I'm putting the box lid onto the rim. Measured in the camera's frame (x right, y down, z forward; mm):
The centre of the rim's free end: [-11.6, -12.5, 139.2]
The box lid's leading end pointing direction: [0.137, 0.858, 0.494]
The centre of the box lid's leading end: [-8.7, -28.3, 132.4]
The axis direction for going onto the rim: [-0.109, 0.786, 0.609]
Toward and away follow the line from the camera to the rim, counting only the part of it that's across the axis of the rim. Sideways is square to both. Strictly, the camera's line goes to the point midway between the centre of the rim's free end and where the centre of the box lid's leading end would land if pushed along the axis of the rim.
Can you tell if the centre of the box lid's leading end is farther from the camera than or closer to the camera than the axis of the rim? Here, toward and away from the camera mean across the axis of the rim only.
Farther
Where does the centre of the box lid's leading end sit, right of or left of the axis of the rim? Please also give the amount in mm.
Right, 1.2 mm
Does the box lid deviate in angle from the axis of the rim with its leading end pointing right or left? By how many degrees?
Right, 14°
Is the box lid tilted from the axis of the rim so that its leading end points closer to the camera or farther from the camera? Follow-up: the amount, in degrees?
Closer, 8°
